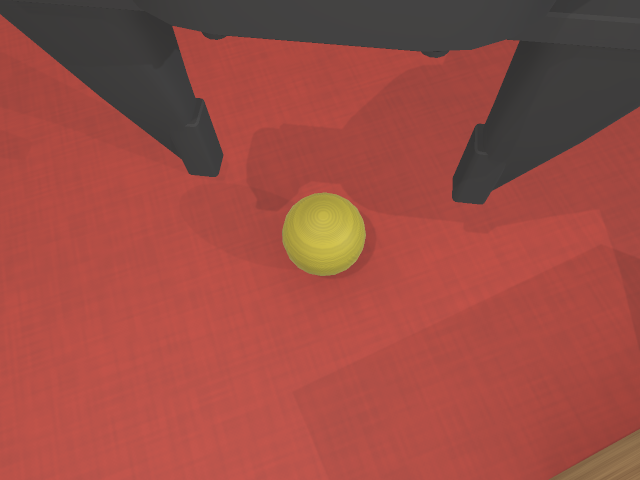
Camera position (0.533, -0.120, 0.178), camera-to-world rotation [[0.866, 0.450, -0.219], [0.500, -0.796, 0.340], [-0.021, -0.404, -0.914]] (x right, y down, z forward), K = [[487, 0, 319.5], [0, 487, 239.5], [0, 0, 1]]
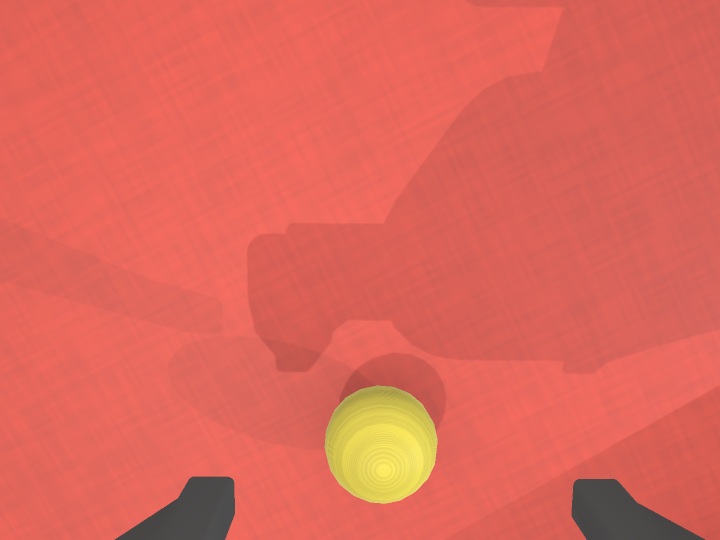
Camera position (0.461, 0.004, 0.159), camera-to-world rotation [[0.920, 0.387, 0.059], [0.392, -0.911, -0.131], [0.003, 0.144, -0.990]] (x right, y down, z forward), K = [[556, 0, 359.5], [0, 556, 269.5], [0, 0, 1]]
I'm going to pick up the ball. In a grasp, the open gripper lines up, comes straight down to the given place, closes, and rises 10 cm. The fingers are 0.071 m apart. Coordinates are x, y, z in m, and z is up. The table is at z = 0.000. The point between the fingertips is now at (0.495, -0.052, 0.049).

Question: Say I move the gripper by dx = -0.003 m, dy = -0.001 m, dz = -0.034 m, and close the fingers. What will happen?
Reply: It's held firmly, and lifts cleanly.
